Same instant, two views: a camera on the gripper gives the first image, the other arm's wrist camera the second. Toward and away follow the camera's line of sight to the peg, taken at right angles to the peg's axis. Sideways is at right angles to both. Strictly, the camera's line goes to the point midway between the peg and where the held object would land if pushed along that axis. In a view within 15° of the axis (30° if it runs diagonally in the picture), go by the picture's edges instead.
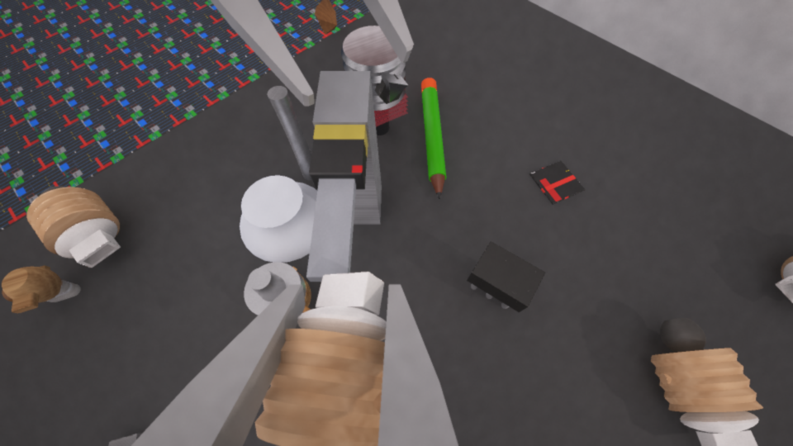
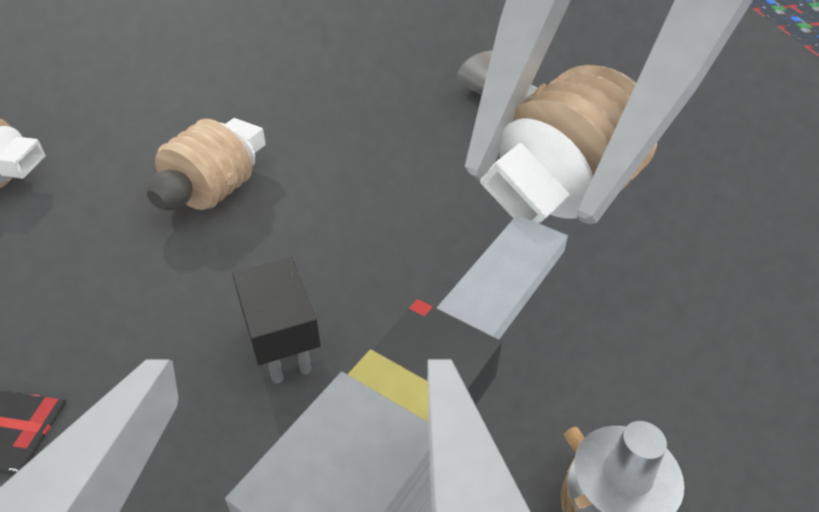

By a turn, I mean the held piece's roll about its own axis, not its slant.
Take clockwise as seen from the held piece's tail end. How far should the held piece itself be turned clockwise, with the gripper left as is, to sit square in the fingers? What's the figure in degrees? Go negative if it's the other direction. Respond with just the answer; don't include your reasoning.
28
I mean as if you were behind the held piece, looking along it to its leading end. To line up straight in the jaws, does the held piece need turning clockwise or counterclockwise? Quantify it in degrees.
Clockwise, 28°
